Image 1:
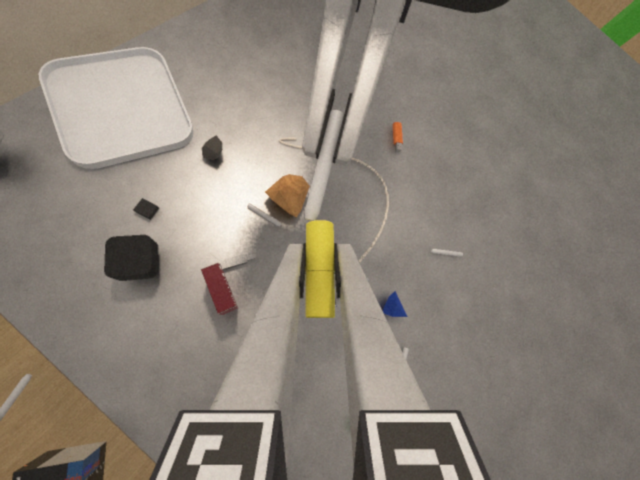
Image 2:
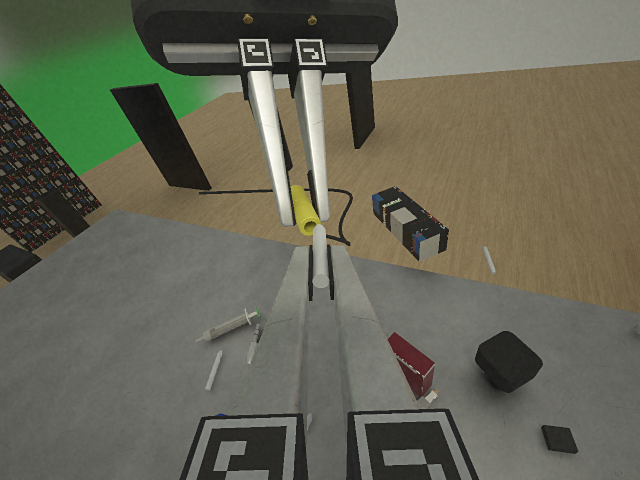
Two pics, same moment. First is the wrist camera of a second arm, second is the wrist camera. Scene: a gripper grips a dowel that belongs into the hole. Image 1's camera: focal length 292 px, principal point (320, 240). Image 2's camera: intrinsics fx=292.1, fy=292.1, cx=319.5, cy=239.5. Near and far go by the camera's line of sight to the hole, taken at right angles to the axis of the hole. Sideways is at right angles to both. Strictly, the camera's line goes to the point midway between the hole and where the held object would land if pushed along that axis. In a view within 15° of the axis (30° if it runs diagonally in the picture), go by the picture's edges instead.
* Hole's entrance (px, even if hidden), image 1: (319, 224)
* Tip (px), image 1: (310, 219)
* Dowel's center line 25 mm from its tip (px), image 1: (323, 166)
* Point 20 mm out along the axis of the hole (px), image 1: (319, 182)
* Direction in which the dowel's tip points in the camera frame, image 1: [-0.25, 0.97, -0.06]
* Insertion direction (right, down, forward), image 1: [0.01, 0.97, -0.24]
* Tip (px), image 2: (319, 227)
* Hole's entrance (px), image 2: (310, 226)
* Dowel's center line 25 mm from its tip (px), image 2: (319, 250)
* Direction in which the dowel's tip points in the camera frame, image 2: [-0.02, -0.45, 0.89]
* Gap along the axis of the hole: 2.0 mm
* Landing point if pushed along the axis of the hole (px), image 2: (318, 225)
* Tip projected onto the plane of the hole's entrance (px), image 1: (309, 224)
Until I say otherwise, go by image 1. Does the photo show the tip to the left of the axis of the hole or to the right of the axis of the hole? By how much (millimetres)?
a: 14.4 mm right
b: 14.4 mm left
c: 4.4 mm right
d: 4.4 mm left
d
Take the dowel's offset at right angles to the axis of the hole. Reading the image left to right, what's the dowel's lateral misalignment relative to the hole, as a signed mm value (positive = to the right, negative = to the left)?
-4.4 mm
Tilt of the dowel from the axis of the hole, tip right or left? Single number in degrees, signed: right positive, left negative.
-14.4
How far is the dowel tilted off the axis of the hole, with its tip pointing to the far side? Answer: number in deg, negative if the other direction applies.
+10.4
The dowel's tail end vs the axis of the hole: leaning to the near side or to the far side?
Near side
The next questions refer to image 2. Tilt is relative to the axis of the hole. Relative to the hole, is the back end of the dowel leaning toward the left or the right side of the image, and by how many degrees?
Toward the left side, 10.0 degrees
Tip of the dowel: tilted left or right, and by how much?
Right by 10.0°
